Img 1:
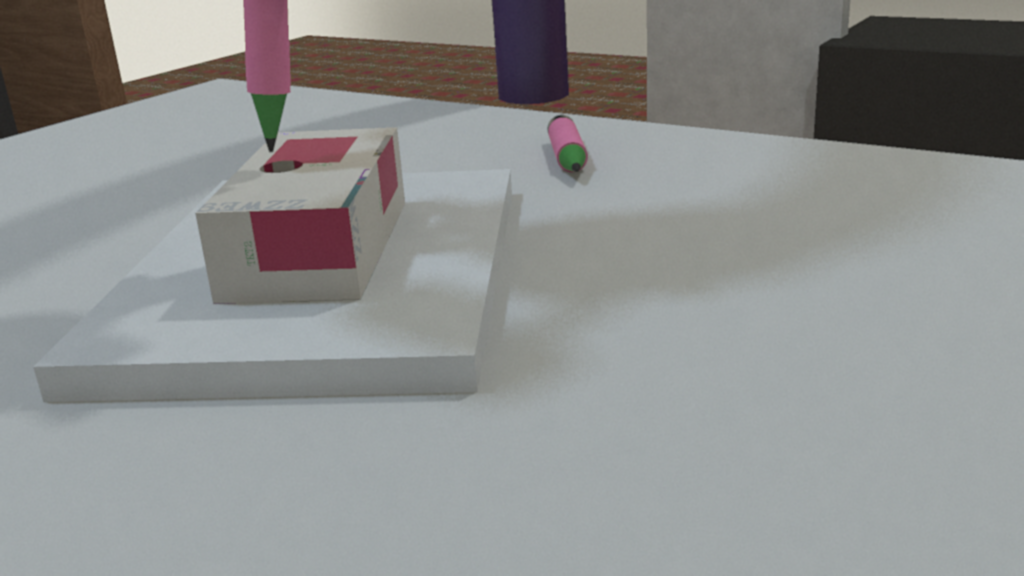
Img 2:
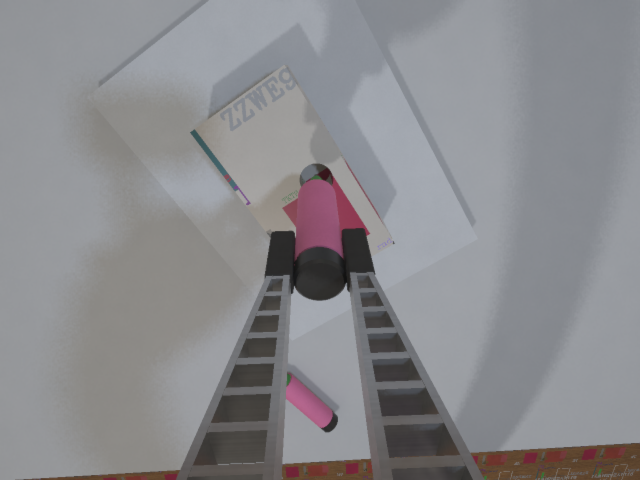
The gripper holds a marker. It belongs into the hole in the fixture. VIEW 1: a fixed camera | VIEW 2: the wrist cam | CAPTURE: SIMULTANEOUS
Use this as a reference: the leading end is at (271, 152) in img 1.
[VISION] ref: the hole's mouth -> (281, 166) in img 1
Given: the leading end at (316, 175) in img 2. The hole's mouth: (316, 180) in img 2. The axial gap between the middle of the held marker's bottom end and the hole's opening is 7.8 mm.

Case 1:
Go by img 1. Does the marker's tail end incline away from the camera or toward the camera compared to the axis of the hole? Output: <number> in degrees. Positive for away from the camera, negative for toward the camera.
5

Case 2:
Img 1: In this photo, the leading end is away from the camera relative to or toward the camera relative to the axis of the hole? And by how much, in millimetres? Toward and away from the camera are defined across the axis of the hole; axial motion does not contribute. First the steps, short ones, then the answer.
Img 1: leading end at (271, 152), hole at (281, 166)
Img 2: leading end at (316, 175), hole at (316, 180)
Let g be the gap along the axis, d the offset away from img 1's camera, and s the offset to the right in img 1
s ≈ -3.3 mm
In img 1 it looks 6.6 mm out along the axis: 0.96 g + 0.27 d = 6.6
In img 2 it looks 0.0 mm across the axis (right is positive): 0.71 d - 0.7 s = 0.0
Solving: g = 7.8 mm, d = -3.3 mm
Answer: Toward, 3.3 mm

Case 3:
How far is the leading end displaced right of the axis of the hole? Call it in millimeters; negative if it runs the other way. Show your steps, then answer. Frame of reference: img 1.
Leading end at (271, 152), hole at (281, 166)
Gap along the axis ≈ 7.8 mm
Pushed straight in, it lands at (273, 169)
Its miss has a component of 7.7 px left
Scale that way ≈ 2.36 px/mm
Offset = 7.7 / 2.36 = 3.3 mm
Answer: -3.3

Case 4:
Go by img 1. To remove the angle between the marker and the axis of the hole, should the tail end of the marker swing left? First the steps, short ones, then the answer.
Leading end at (271, 152)
50 mm back along its center line: (266, 31)
If it were straight, that would be at (252, 33)
The difference has a component of 14.9 px right
At about 2.49 px/mm, that's 14.9 / 2.49 = 6.0 mm
Its tail end leans asin(6.0 / 50) = 7° that way, so its leading end points left
Answer: Yes
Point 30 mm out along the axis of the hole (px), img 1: (270, 98)
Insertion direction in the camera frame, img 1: [0.06, 0.91, 0.41]
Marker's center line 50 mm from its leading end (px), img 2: (317, 222)
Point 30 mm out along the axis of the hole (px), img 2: (317, 196)
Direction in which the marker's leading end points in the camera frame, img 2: [-0.02, -0.54, 0.84]
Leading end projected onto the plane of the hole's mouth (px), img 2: (315, 172)

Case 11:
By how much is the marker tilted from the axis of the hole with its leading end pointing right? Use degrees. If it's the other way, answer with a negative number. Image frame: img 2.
1
